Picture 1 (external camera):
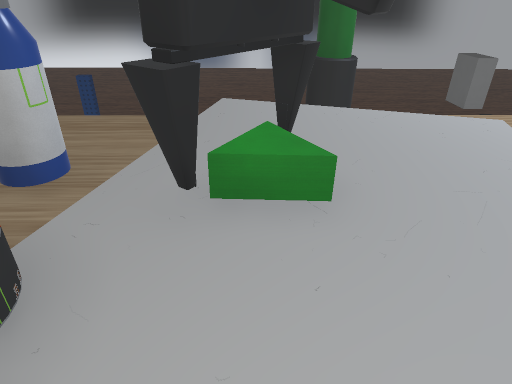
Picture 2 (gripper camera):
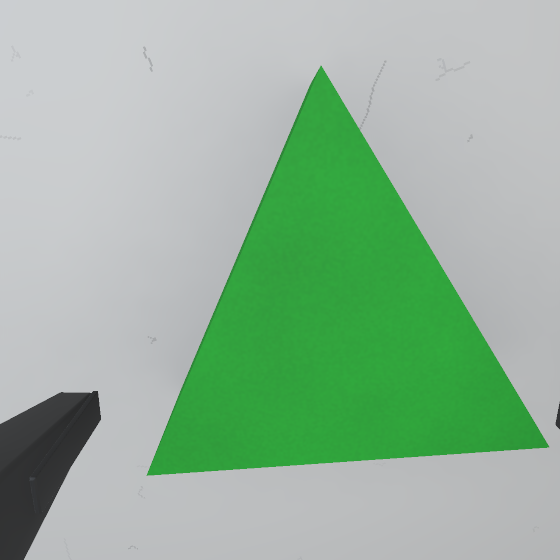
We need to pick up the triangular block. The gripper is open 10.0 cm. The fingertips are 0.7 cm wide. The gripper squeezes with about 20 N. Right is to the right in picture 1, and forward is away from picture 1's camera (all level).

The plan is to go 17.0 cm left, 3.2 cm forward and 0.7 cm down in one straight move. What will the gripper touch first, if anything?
The bottle
